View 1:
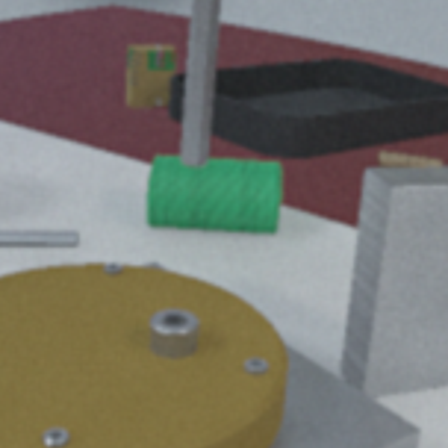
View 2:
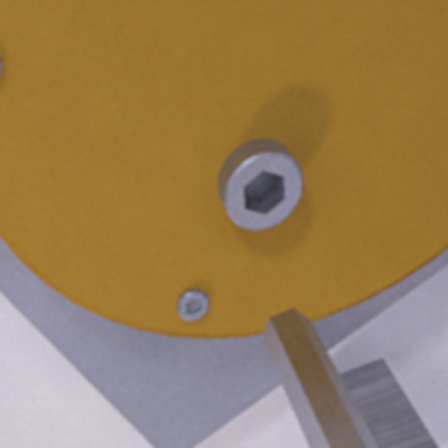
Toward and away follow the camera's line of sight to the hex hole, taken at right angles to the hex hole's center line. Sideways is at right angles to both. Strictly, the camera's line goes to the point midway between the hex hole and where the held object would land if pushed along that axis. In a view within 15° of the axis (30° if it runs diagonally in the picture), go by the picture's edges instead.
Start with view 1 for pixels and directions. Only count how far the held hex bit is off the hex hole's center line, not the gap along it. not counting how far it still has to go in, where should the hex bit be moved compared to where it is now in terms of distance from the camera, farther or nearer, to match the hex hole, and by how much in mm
farther, 5.1 mm
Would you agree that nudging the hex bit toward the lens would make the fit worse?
Yes
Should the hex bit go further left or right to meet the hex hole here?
left
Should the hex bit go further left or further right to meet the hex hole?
left
